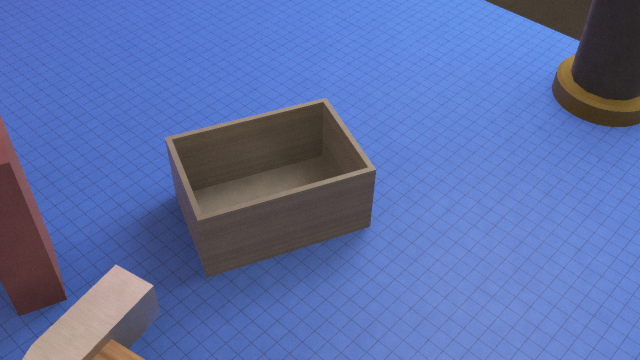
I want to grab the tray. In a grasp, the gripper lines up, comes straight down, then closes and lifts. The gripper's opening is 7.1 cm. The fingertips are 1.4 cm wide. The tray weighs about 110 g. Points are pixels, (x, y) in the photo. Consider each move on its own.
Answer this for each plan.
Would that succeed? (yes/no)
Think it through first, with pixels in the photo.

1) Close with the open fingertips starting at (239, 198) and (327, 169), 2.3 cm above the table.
Way in: a finger hits the tray at (347, 136).
Answer: no

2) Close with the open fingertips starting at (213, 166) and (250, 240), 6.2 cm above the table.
Way in: clear.
Between the pads: nothing. They close 0.3 cm short of it.
Answer: no
